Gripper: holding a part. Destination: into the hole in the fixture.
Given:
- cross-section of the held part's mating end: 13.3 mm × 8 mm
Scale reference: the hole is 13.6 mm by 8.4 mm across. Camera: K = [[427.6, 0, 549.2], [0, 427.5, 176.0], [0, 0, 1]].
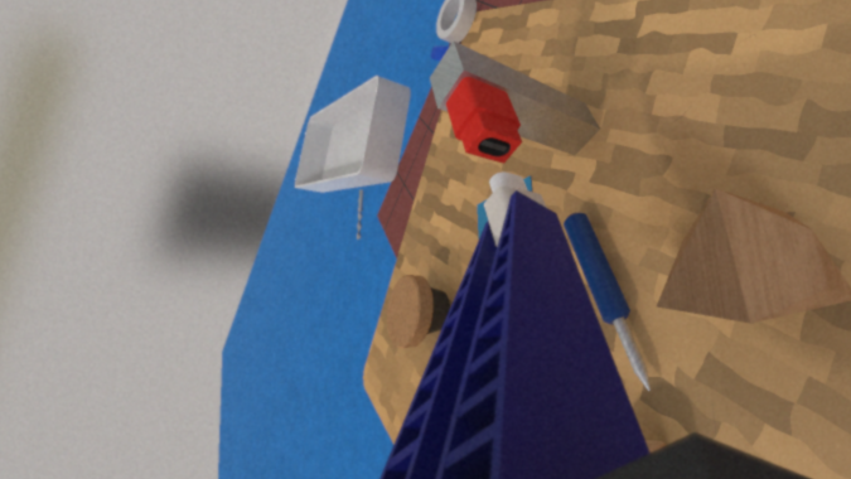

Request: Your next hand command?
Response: It's lined up and straight, so guide it straight in.
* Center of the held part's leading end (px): [506, 180]
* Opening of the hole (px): [494, 147]
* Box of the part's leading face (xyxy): [489, 171, 523, 189]
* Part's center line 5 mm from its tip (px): [510, 191]
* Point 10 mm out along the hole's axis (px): [501, 166]
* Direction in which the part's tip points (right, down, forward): [-0.33, -0.74, 0.59]
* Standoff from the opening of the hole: 17 mm
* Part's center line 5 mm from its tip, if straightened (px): [510, 191]
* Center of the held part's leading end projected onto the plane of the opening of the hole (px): [494, 147]
